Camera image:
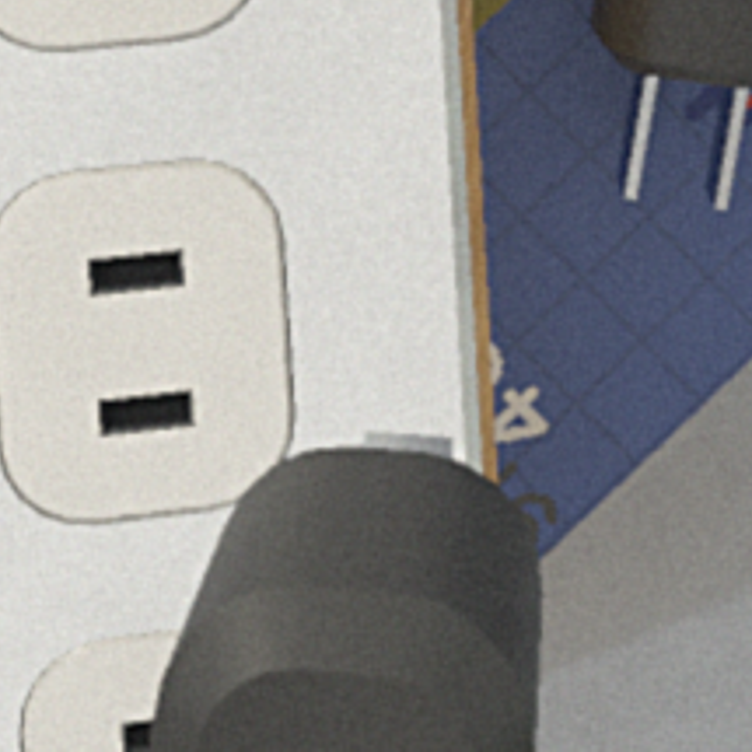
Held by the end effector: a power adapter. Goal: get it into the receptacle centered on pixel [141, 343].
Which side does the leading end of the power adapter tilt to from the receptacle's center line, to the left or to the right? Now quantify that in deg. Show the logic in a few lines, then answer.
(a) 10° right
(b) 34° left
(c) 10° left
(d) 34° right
Leading end at [405, 533]
20 mm back along its center line: [375, 681]
If it were straight, that would be at [432, 727]
The difference has a component of 56.1 px to the left
At about 16.14 px/mm, that's 56.1 / 16.14 = 3.5 mm
Its rear end leans asin(3.5 / 20) = 10° that way, so its leading end points to the right
Final answer: a
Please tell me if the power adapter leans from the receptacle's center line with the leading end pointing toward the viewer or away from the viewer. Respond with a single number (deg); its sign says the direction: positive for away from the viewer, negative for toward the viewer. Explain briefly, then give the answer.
Leading end at [405, 533]
20 mm back along its center line: [375, 681]
If it were straight, that would be at [432, 727]
The difference has a component of 45.0 px toward the viewer
At about 15.31 px/mm, that's 45.0 / 15.31 = 2.9 mm
Its rear end leans asin(2.9 / 20) = 8° that way, so its leading end points away from the viewer
Final answer: 8
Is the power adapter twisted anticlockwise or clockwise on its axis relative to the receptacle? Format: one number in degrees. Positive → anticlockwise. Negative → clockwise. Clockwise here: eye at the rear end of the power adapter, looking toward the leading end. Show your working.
Across its leading end, its midline runs from [362, 529] to [449, 536]
Matched to the receptacle, that would run from [362, 534] to [449, 531]
So it's rolled about 6° clockwise
Final answer: -6
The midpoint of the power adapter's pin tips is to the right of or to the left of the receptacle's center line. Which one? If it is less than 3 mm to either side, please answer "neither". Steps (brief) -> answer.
Leading end at [405, 533], receptacle at [141, 343]
Gap along the axis ≈ 31.1 mm
Pushed straight in, it lands at [375, 320]
Its miss has a component of 235.1 px to the right
Scale that way ≈ 11.53 px/mm
Offset = 235.1 / 11.53 = 20.4 mm
Final answer: right
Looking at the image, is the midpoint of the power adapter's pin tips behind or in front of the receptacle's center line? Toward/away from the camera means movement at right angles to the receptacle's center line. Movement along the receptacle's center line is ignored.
in front
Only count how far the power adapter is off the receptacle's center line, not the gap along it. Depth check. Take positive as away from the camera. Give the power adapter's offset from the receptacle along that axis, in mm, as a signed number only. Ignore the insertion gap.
-0.6
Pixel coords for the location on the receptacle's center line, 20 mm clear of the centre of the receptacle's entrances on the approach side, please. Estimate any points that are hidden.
[128, 475]
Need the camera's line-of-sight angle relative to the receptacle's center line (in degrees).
28°
